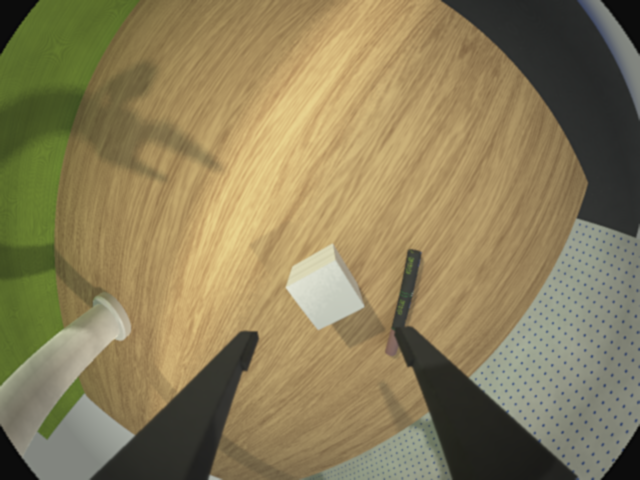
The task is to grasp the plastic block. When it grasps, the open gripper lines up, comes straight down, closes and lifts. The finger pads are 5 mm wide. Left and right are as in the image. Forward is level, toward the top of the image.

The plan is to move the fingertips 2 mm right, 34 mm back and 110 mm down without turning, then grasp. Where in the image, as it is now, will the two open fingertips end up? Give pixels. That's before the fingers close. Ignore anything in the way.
(293, 291) and (359, 289)

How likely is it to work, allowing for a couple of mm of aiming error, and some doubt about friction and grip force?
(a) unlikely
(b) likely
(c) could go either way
b

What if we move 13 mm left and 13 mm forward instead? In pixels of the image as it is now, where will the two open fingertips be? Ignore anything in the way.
(228, 310) and (369, 309)

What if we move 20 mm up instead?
(247, 364) and (407, 360)

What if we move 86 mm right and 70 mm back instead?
(407, 409) and (482, 388)

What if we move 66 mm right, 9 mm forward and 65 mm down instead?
(374, 266) and (451, 261)

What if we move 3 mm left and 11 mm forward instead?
(248, 315) and (390, 311)

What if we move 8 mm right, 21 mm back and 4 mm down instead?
(281, 361) and (400, 356)

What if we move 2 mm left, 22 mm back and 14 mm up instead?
(256, 385) and (390, 383)

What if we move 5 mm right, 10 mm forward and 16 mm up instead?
(258, 340) and (421, 333)
